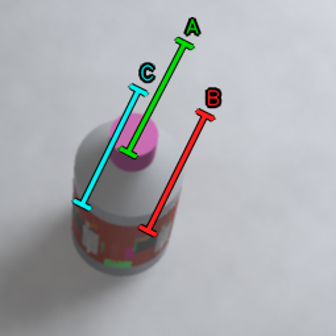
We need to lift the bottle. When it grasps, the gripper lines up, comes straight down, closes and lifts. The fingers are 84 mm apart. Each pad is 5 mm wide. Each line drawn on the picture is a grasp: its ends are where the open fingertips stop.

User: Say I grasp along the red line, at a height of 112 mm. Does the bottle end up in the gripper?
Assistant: No.
